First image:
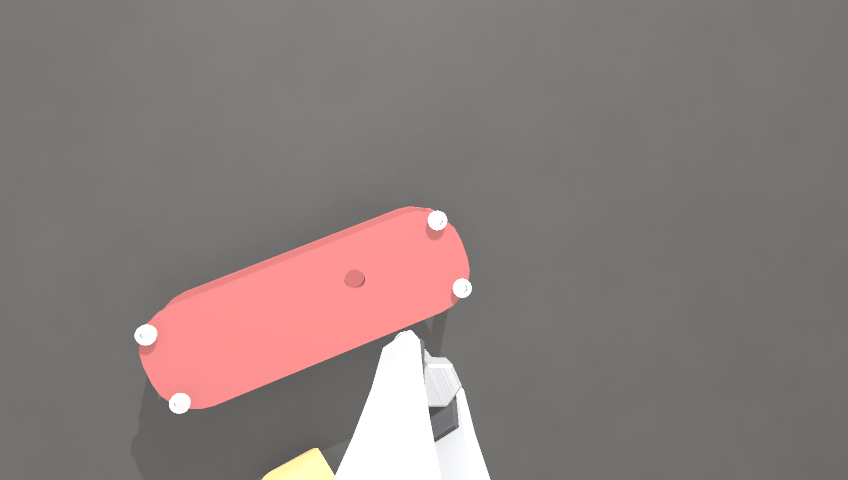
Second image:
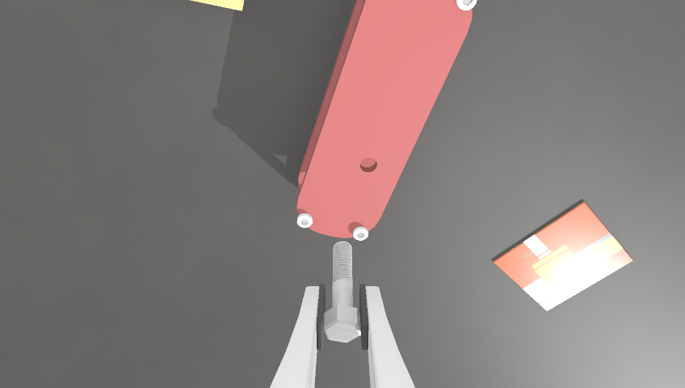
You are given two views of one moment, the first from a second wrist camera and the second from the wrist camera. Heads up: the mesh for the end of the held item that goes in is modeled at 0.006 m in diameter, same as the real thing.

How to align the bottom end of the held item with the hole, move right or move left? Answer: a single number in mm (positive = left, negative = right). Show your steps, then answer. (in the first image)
Tip at (404, 342), hole at (354, 279)
Gap along the axis ≈ 44.5 mm
Pushed straight in, it lands at (387, 300)
Its miss has a component of 32.3 px right
Scale that way ≈ 2.99 px/mm
Offset = 32.3 / 2.99 = 10.8 mm
Final answer: 10.8
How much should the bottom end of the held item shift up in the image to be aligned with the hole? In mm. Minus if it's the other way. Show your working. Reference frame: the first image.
Tip at (404, 342), hole at (354, 279)
Gap along the axis ≈ 44.5 mm
Pushed straight in, it lands at (387, 300)
Its miss has a component of 21.8 px down in the image
Scale that way ≈ 2.91 px/mm
Offset = 21.8 / 2.91 = 7.5 mm
Final answer: 7.5
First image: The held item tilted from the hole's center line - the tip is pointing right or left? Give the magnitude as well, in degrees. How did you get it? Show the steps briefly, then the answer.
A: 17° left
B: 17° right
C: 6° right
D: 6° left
Tip at (404, 342)
30 mm back along its center line: (436, 384)
If it were straight, that would be at (422, 387)
The difference has a component of 14.2 px right
At about 4.66 px/mm, that's 14.2 / 4.66 = 3.0 mm
Its rear end leans asin(3.0 / 30) = 6° that way, so its tip points left
Final answer: D
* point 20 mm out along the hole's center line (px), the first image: (357, 293)
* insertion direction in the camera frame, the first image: [-0.16, -0.14, 0.98]
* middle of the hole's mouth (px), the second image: (368, 165)
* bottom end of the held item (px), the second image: (342, 247)
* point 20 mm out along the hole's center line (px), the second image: (374, 193)
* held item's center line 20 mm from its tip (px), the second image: (342, 298)
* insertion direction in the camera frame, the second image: [-0.05, -0.56, 0.83]
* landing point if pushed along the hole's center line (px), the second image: (336, 173)
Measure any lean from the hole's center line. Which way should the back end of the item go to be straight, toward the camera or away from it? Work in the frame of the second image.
Toward the camera, by 5°.
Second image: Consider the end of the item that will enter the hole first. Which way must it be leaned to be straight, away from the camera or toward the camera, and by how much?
Away from the camera, 5°
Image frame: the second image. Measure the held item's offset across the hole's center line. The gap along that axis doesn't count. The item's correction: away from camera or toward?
Toward the camera.
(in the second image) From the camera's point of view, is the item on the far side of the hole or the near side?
The far side
